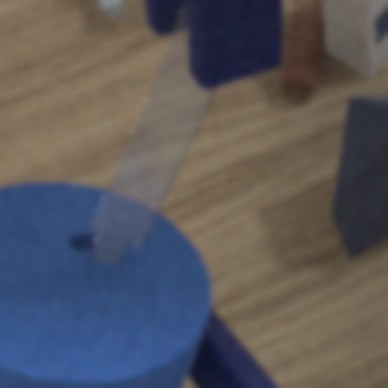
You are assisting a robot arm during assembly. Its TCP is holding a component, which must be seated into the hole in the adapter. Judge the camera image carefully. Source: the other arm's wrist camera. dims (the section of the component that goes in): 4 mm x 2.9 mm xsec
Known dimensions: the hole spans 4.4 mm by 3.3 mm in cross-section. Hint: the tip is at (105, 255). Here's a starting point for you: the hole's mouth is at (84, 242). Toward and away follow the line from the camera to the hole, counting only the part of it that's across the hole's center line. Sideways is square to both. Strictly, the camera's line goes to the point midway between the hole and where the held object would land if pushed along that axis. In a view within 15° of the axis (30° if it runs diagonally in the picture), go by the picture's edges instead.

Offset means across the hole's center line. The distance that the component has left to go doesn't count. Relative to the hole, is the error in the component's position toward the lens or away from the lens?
Toward the lens
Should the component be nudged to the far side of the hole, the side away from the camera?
Yes
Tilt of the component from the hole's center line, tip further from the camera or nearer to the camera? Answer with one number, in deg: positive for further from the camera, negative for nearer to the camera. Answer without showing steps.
6
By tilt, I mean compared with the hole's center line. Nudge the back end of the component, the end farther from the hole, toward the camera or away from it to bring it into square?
Away from it
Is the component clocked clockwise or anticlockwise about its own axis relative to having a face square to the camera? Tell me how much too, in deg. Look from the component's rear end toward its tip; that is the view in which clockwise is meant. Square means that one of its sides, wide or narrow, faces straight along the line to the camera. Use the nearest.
Can't tell exactly from this view: somewhere between 21° clockwise and 23° anticlockwise. A closer look or another angle would help.
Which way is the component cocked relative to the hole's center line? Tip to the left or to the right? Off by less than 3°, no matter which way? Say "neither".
Left
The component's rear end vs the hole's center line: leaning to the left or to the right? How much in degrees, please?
Right, 10°
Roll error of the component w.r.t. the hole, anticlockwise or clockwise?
Clockwise
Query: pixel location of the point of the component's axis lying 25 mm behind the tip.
(173, 110)
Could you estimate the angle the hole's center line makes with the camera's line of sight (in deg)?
51°
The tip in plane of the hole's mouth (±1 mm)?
Yes
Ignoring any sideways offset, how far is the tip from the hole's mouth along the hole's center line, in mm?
0.6 mm
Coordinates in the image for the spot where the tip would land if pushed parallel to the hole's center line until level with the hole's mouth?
(104, 258)
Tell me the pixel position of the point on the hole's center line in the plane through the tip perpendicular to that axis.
(85, 239)
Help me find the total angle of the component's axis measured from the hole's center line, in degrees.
11°
